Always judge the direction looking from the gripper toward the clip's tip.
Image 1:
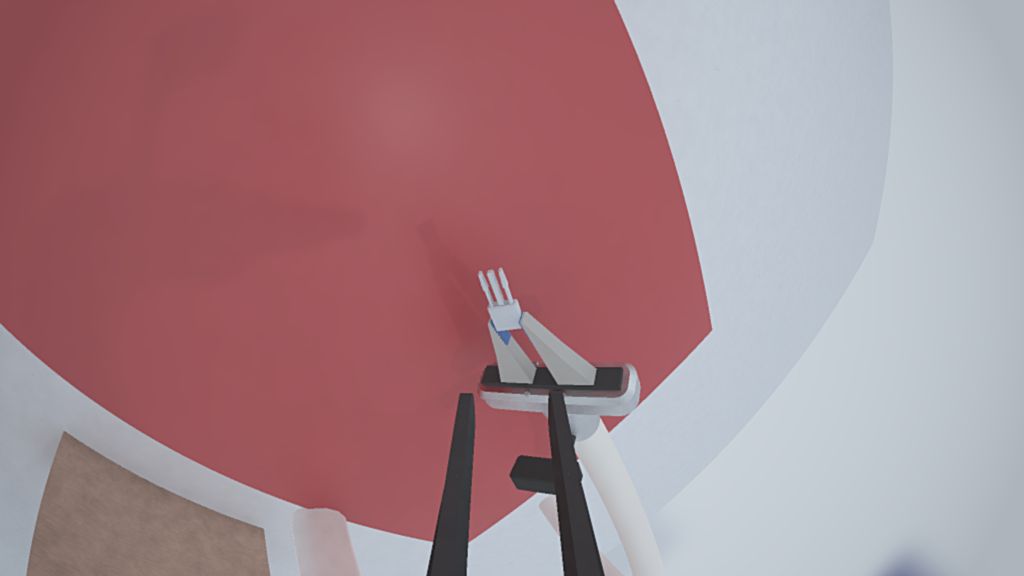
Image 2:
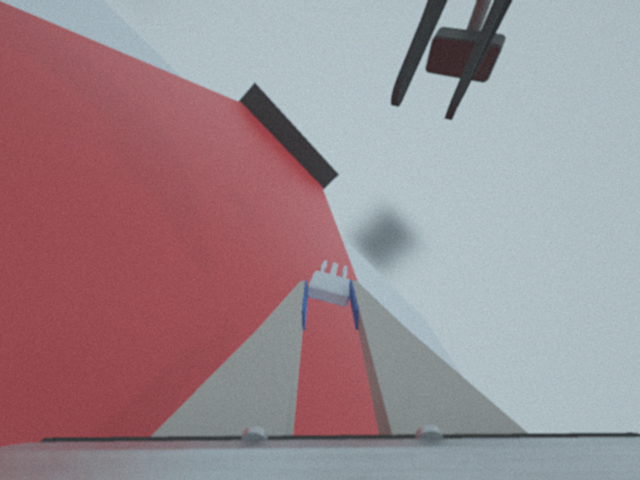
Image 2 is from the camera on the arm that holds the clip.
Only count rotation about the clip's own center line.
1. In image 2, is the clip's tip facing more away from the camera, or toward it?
Away

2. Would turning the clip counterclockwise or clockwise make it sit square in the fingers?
Counterclockwise

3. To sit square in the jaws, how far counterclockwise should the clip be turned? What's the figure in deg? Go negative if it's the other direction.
14.0
